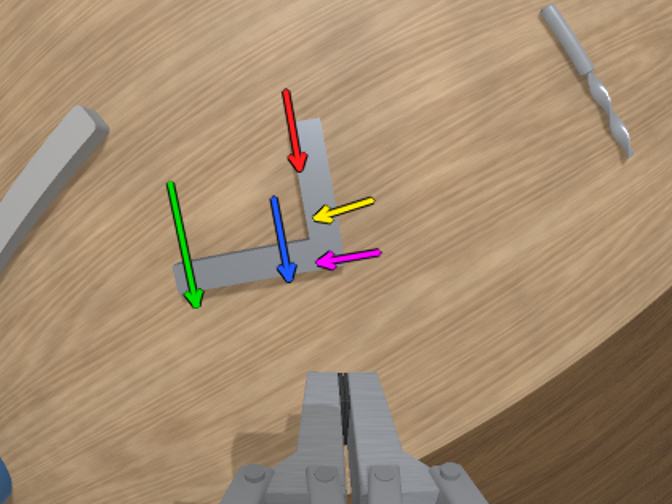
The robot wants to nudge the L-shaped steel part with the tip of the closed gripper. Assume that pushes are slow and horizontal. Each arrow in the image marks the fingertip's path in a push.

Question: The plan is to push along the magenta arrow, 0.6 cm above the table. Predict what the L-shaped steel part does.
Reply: It slides, and turns clockwise by about 20° (seen from above).
